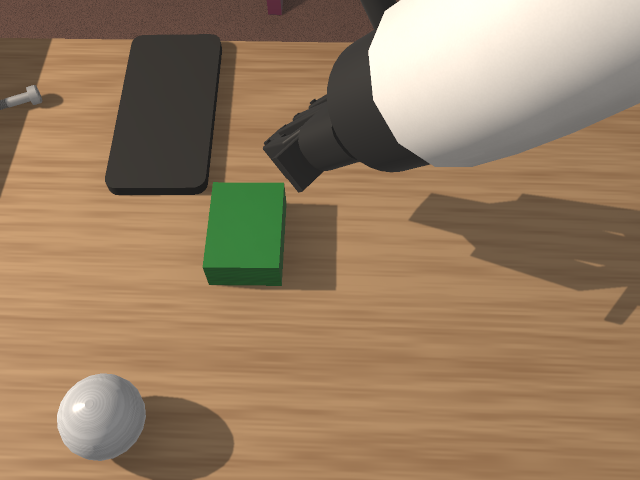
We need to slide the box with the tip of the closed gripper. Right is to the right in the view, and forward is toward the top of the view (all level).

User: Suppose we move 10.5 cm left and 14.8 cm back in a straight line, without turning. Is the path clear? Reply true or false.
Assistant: true
